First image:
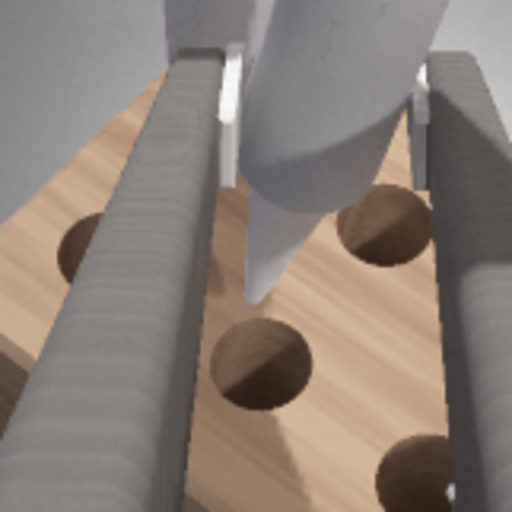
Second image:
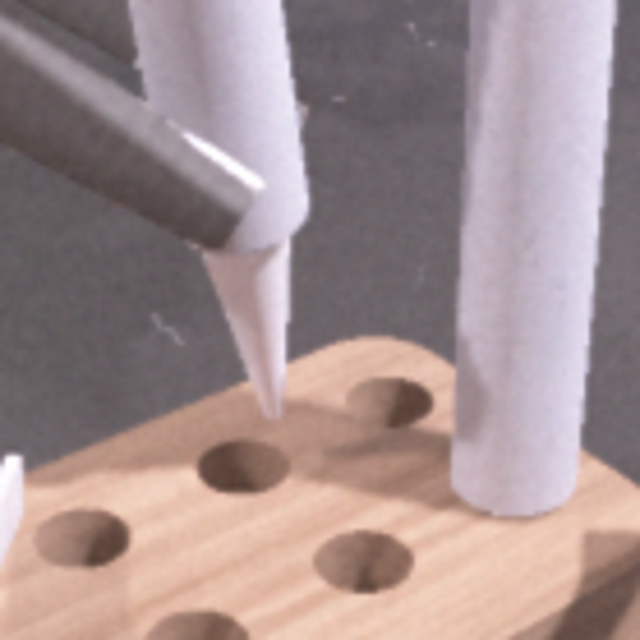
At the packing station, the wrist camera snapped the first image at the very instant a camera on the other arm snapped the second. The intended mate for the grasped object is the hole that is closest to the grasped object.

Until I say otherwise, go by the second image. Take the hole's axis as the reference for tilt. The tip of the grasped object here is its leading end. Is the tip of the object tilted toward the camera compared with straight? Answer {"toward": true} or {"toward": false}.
{"toward": false}

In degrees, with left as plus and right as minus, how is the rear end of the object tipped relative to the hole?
+6°

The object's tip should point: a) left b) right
a

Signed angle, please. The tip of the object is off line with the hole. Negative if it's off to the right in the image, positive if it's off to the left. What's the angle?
-6°

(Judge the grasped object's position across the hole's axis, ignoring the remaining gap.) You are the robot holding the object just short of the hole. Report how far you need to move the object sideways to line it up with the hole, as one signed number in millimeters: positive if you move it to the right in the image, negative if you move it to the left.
-3 mm
